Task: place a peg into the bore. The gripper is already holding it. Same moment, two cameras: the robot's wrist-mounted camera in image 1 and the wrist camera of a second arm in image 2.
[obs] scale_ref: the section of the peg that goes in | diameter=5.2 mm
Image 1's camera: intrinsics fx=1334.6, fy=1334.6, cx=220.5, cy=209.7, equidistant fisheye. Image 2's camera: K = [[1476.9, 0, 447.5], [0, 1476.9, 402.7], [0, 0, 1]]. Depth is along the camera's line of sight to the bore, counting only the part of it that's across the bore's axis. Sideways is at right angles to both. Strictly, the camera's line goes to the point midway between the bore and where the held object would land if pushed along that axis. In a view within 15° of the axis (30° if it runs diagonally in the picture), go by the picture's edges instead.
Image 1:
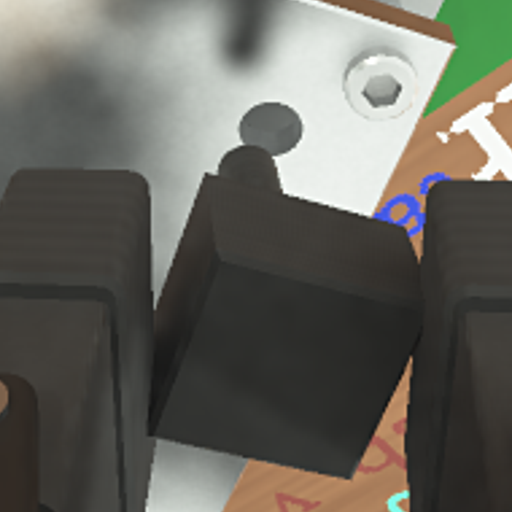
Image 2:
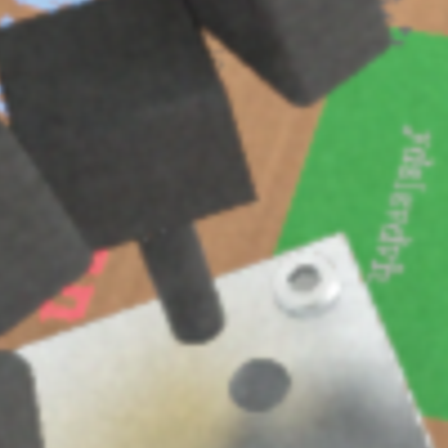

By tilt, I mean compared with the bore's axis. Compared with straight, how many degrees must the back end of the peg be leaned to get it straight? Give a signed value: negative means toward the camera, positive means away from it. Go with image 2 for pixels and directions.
-8°
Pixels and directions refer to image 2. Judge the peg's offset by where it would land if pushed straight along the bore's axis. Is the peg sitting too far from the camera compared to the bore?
Yes
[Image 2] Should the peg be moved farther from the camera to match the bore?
No
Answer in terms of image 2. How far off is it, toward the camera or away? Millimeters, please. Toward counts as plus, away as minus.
-1.6 mm
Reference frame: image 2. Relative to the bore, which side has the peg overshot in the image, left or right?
Left
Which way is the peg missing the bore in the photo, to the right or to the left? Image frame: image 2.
It's missing it to the left.
